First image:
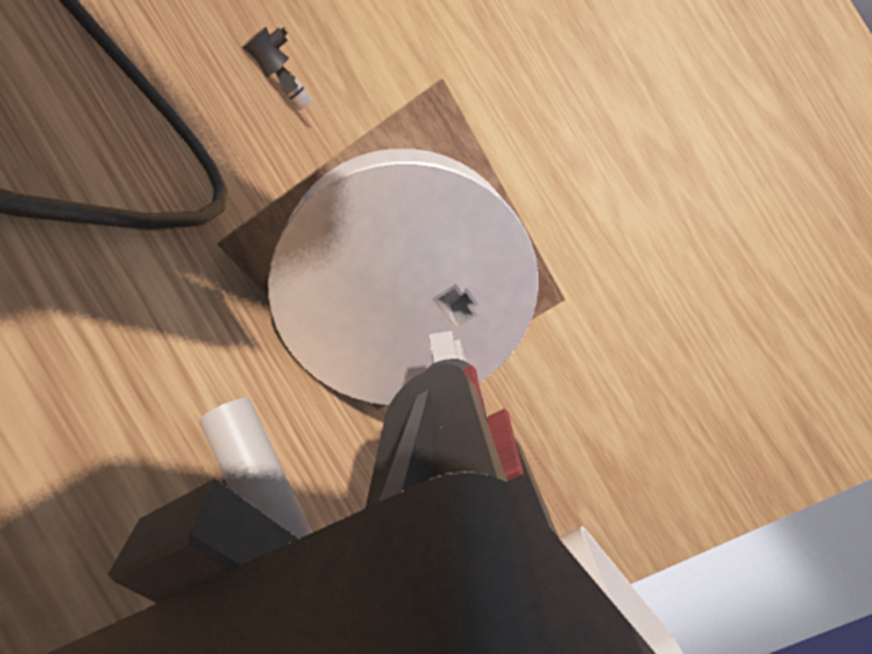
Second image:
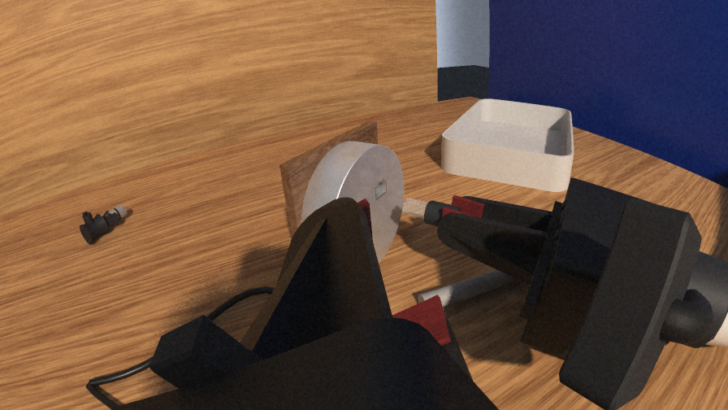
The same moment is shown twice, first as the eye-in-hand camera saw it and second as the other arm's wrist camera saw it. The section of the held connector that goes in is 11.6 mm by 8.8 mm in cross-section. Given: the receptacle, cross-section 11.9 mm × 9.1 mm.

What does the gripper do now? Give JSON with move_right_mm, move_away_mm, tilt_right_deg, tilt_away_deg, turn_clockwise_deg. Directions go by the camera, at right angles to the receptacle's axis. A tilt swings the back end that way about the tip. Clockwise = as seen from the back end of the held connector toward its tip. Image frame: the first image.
{"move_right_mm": 7.2, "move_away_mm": -2.7, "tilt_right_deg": 0, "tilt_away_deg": 0, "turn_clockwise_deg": -27}
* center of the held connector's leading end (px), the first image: [442, 348]
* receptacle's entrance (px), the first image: [455, 306]
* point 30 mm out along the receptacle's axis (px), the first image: [470, 357]
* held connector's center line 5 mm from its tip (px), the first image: [444, 358]
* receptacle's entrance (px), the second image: [381, 190]
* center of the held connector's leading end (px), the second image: [406, 206]
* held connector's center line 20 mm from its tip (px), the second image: [436, 213]
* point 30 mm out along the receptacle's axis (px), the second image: [424, 199]
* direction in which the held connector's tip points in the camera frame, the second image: [-0.84, -0.21, 0.50]
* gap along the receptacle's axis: 18.0 mm
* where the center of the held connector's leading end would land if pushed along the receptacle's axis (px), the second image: [381, 200]
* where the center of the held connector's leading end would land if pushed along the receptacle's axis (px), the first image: [435, 319]

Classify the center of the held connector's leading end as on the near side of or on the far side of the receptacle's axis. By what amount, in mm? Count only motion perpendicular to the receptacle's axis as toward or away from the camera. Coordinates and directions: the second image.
far side, 4.1 mm
